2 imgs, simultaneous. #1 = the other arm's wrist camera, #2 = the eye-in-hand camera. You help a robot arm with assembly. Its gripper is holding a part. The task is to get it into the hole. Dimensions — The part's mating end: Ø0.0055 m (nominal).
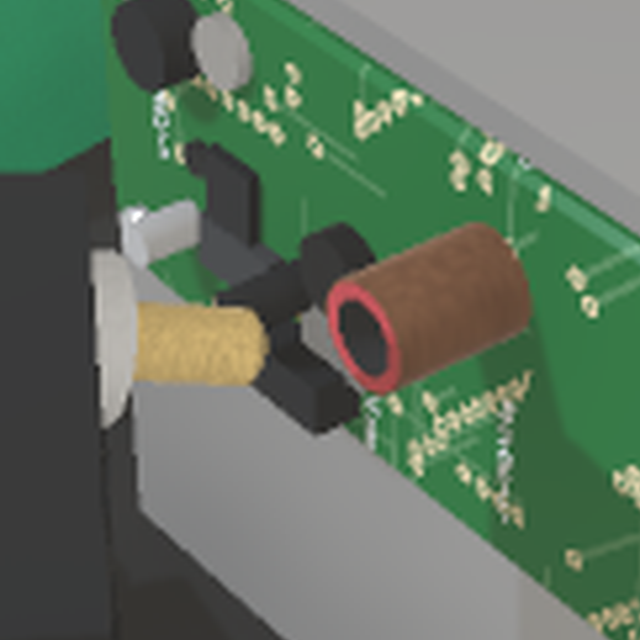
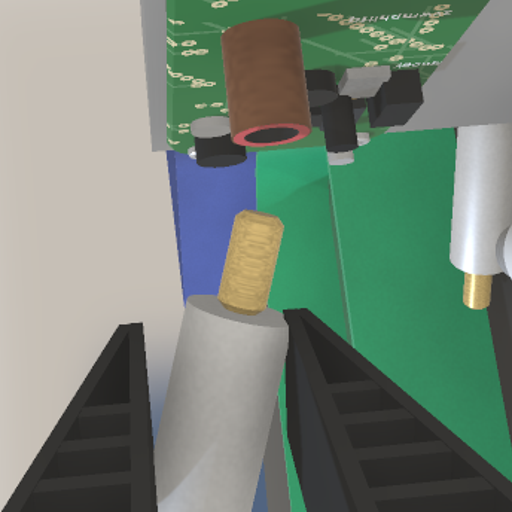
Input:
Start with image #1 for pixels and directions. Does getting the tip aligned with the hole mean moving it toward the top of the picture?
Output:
No
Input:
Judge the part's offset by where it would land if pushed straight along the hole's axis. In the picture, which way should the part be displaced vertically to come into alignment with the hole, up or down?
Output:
Down
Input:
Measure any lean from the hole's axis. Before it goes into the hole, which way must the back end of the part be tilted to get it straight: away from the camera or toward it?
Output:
The back end must be tilted 3° toward the camera.
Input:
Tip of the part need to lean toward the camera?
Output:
No
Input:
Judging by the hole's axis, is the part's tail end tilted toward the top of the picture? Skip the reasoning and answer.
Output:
Yes
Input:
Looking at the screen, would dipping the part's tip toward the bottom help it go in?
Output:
No
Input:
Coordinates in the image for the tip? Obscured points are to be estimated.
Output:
[255, 348]
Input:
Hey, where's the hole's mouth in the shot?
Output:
[363, 337]
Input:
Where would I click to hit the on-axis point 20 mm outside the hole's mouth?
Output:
[132, 442]
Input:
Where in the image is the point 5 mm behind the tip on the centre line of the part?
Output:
[189, 344]
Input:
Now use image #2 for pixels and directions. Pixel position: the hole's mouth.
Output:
[271, 135]
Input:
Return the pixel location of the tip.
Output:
[261, 213]
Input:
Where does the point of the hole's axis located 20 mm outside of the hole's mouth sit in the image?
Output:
[292, 316]
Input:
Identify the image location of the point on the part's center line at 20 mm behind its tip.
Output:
[222, 388]
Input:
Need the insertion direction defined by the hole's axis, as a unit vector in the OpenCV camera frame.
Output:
[-0.09, -0.96, 0.26]
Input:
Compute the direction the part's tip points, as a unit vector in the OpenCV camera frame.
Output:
[0.21, -0.98, -0.06]
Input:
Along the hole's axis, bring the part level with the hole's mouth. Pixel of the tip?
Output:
[253, 140]
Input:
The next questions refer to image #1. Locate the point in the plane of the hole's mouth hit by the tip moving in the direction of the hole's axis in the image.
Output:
[350, 306]
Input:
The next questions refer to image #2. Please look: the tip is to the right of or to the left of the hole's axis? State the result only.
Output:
Left
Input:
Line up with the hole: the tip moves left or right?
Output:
Right
